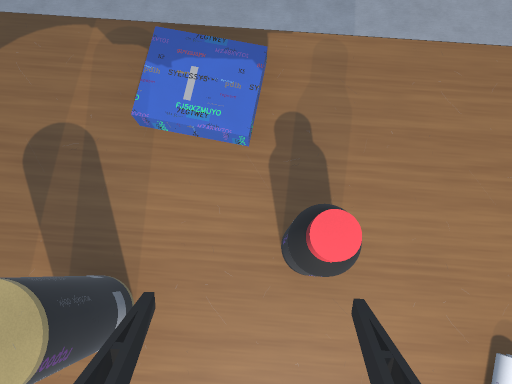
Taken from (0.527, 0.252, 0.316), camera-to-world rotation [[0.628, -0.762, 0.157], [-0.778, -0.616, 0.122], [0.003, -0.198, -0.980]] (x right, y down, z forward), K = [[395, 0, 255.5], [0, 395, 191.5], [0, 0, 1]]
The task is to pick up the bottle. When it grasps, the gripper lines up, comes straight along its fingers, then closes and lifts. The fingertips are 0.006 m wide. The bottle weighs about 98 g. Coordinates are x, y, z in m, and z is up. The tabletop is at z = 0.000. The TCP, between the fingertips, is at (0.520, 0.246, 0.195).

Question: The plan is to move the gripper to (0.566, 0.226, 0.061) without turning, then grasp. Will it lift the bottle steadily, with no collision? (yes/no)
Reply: yes

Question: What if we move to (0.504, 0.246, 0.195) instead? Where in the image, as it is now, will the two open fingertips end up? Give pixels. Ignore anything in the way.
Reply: (118, 343) and (320, 350)

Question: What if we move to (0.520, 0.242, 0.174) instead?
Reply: (179, 303) and (346, 308)
